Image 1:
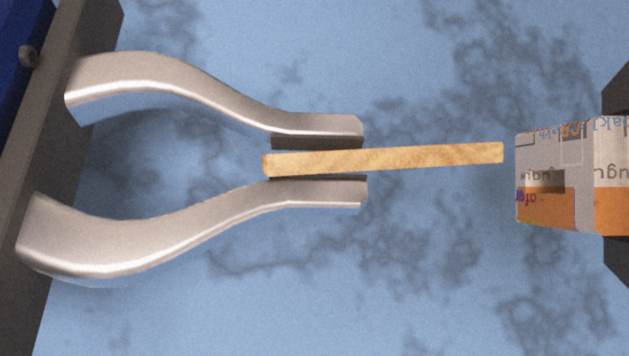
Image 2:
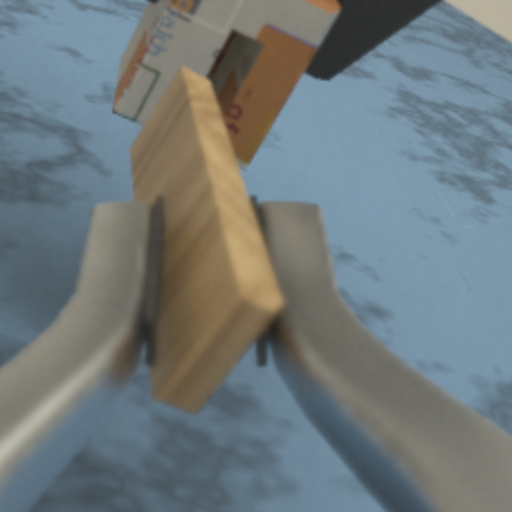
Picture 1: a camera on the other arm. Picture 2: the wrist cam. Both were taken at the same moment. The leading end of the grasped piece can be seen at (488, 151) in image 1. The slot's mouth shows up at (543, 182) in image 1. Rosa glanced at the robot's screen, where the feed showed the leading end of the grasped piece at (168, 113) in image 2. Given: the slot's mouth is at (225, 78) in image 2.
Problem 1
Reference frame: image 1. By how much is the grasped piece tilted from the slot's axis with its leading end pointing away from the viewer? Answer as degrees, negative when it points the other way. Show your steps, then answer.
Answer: If it were straight, the grasped piece would be seen about 63° from end-on
It's seen about 59° from end-on
Its tail end leans 63 - 59 = 4° toward the viewer, so its leading end points away from the viewer
Final answer: 4
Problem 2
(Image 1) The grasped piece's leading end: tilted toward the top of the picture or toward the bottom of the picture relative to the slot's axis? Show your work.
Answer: Leading end at (488, 151)
50 mm back along its center line: (295, 162)
If it were straight, that would be at (294, 151)
The difference has a component of 11.8 px toward the bottom of the picture
At about 4.1 px/mm, that's 11.8 / 4.1 = 2.9 mm
Its tail end leans asin(2.9 / 50) = 3° that way, so its leading end points toward the top of the picture
Final answer: Up
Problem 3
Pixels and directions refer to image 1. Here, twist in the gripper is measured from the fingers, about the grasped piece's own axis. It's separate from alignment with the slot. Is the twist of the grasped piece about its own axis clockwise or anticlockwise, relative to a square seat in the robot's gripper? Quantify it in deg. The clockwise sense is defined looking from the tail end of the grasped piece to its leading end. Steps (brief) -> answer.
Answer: Across its leading end, its midline runs from (487, 145) to (488, 158)
Square in the fingers, that would run from (486, 146) to (490, 157)
So it's rolled about 32° clockwise
Final answer: 32 degrees clockwise
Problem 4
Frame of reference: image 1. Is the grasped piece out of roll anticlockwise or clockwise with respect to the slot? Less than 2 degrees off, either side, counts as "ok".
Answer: Clockwise
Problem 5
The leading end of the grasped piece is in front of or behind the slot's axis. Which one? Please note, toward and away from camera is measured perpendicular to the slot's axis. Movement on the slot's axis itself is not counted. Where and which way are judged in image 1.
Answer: Behind
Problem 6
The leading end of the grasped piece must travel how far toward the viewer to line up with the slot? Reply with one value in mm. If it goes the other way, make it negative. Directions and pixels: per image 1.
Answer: 4.7
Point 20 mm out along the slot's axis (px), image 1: (466, 182)
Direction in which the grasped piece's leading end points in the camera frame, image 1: [0.99, -0.06, 0.16]
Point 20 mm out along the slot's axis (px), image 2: (232, 133)
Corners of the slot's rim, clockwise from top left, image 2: (232, 28), (265, 44), (218, 126), (186, 111)
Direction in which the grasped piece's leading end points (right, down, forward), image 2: [-0.11, -0.32, 0.94]
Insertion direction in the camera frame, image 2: [-0.03, -0.35, 0.94]
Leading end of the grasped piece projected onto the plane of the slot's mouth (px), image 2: (169, 81)
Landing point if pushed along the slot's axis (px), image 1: (533, 151)
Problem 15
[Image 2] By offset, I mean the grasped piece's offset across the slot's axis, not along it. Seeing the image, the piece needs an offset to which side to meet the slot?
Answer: The right
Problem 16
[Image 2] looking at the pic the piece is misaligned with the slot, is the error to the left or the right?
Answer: to the left
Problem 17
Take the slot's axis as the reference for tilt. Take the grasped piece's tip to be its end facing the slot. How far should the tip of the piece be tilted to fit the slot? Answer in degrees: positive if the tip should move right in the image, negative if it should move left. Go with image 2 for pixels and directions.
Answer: +5°
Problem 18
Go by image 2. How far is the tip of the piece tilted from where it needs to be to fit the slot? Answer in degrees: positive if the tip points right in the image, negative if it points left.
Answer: -5°
